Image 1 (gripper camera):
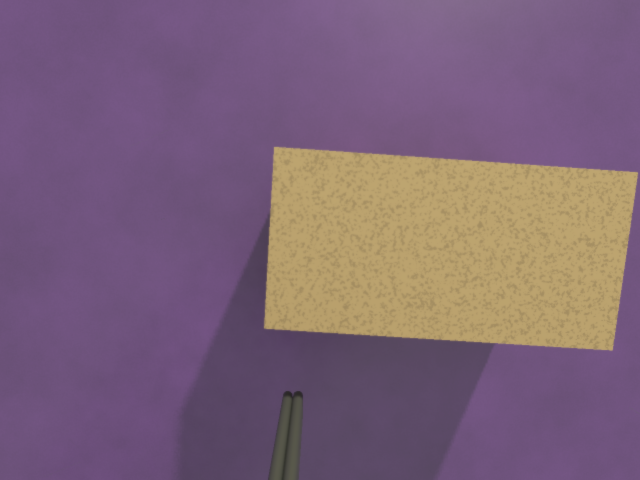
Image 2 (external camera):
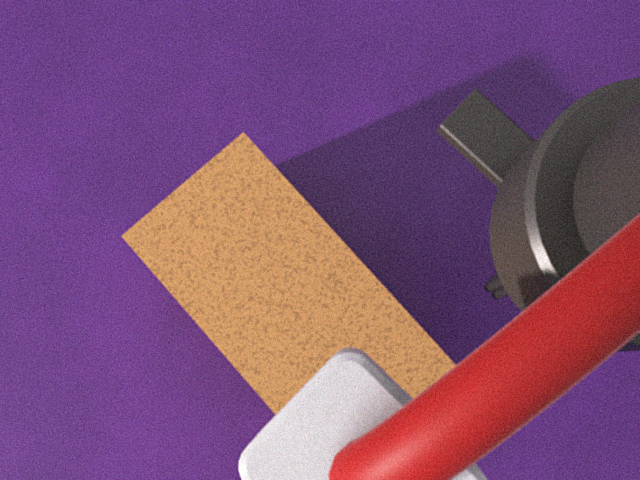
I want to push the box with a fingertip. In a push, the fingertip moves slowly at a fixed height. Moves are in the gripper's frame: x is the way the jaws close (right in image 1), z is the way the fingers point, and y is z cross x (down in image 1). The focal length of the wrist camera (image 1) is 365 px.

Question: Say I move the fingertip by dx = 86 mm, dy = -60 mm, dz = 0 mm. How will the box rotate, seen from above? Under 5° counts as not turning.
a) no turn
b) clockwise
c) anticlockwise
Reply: c

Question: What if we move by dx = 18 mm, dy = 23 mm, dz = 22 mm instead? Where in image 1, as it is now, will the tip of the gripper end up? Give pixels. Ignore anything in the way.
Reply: [333, 423]

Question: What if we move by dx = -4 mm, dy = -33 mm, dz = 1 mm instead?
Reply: [283, 327]

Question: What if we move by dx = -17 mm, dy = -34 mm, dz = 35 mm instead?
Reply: [263, 303]

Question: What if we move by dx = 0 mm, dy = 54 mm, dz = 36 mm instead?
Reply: [298, 463]

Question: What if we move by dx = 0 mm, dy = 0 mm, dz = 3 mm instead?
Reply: [293, 400]

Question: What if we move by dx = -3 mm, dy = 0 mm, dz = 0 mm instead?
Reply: [285, 403]
